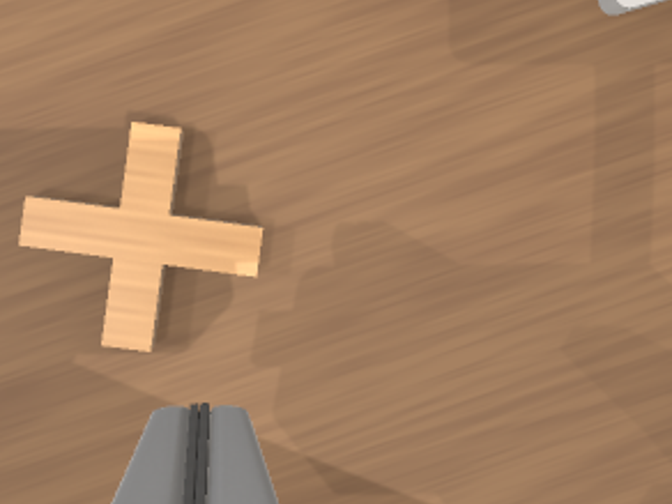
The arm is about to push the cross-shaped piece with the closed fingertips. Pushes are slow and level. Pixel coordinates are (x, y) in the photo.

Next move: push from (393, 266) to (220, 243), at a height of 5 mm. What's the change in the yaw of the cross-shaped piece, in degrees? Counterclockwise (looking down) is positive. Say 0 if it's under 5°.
0
